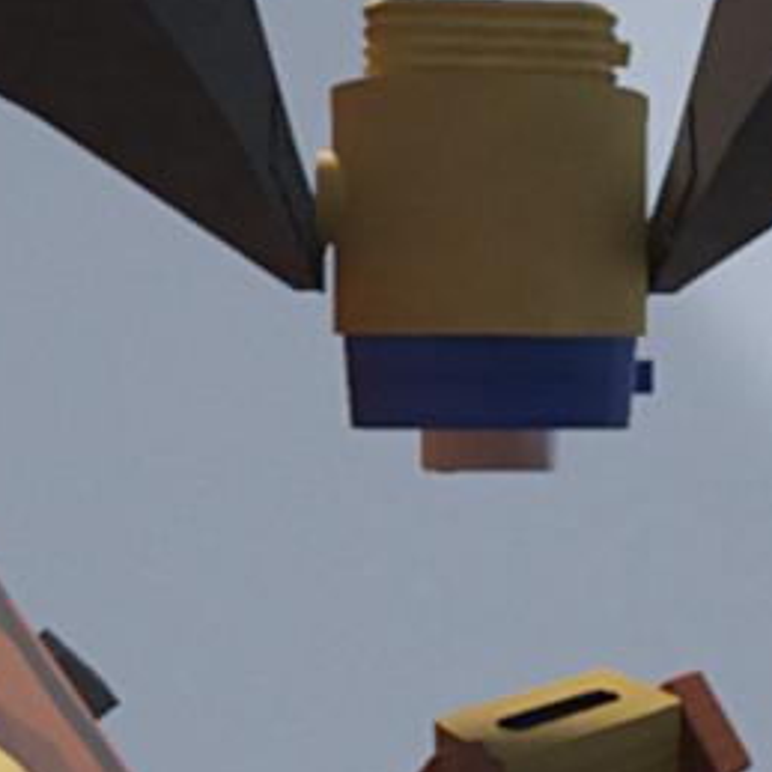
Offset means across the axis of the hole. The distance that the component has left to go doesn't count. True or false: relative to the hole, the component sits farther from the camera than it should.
True
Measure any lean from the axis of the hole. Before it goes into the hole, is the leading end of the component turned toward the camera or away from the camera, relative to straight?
toward
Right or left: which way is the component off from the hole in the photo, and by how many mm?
Left, 8.9 mm
